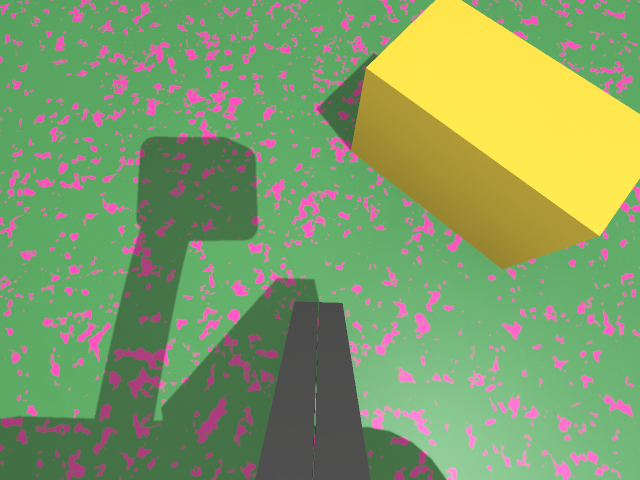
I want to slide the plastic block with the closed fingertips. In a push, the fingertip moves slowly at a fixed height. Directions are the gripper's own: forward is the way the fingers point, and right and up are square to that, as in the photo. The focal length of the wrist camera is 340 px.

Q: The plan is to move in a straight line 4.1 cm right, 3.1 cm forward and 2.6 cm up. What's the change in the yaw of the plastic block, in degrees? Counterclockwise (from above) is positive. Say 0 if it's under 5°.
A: 17
